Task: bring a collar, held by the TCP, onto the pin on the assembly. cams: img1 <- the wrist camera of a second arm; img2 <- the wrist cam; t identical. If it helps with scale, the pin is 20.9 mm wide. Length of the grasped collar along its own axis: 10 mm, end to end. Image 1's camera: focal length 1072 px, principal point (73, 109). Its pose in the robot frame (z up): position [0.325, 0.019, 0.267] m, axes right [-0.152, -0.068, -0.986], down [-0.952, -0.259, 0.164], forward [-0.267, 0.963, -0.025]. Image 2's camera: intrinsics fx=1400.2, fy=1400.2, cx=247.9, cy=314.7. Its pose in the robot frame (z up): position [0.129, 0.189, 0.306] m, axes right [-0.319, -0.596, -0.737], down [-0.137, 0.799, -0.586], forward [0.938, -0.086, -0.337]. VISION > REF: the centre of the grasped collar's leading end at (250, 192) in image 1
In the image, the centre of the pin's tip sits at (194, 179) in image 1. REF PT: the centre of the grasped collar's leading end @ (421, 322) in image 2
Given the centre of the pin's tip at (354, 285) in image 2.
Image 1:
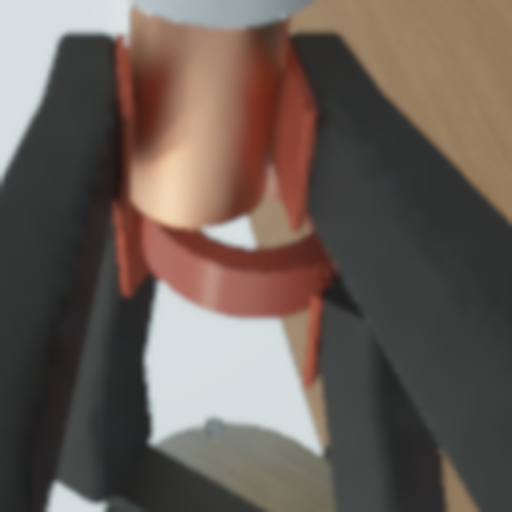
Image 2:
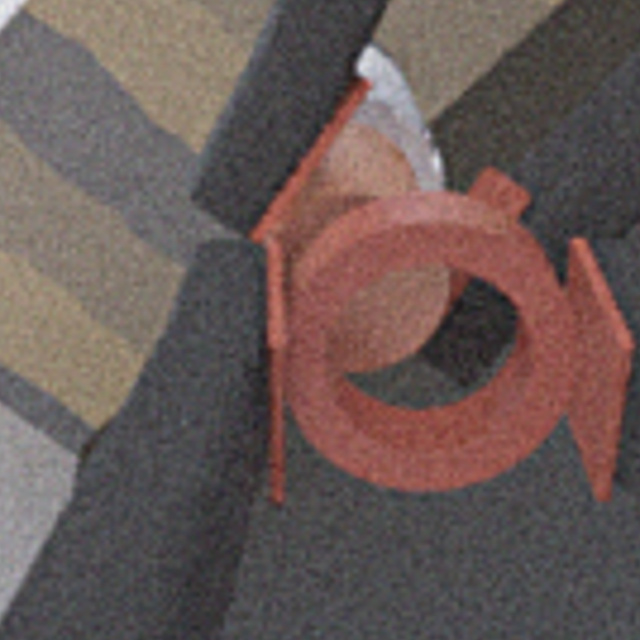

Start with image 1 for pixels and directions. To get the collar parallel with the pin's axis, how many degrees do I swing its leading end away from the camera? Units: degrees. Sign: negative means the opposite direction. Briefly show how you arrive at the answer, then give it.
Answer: Leading end at (250, 192)
10 mm back along its center line: (243, 240)
If it were straight, that would be at (244, 242)
The difference has a component of 2.0 px further from the camera
At about 4.56 px/mm, that's 2.0 / 4.56 = 0.4 mm
Its rear end leans asin(0.4 / 10) = 2° that way, so its leading end points nearer to the camera
Final answer: +2

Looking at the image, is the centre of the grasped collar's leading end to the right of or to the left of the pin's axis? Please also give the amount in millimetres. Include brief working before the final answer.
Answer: Leading end at (250, 192), pin at (194, 179)
Gap along the axis ≈ 1.6 mm
Pushed straight on, it lands at (251, 184)
Its miss has a component of 57.6 px to the right
Scale that way ≈ 6.97 px/mm
Offset = 57.6 / 6.97 = 8.3 mm
Final answer: Right, 8.3 mm

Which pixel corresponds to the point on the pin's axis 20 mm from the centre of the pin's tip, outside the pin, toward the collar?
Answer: (185, 276)

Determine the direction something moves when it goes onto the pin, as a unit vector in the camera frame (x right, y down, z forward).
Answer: [0.00, -0.80, -0.60]

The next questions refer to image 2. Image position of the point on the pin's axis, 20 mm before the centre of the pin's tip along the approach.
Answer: (366, 354)

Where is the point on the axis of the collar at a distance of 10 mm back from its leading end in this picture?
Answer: (428, 361)

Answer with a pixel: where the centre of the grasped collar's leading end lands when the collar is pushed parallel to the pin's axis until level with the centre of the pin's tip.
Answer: (419, 317)
